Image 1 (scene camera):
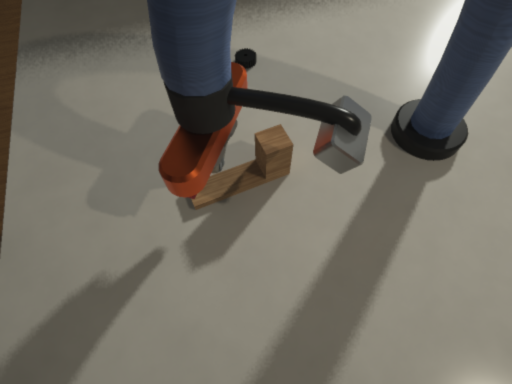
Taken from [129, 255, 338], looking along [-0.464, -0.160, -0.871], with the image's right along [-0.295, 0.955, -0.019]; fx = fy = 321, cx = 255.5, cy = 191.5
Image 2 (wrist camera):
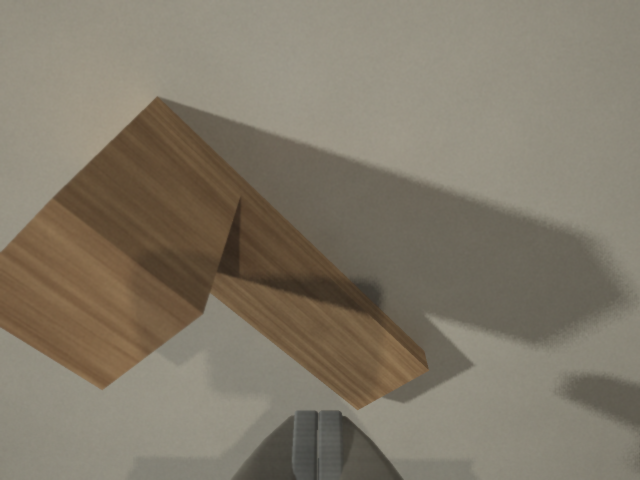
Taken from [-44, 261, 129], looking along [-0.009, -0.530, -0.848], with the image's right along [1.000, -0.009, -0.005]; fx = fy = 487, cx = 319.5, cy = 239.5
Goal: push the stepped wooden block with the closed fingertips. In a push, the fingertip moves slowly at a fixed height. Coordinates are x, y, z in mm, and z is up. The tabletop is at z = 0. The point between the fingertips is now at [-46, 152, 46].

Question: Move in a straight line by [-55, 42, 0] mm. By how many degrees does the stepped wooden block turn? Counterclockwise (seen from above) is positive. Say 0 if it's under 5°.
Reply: -29

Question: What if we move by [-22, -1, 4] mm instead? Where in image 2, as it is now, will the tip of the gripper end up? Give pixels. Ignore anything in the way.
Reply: [234, 440]
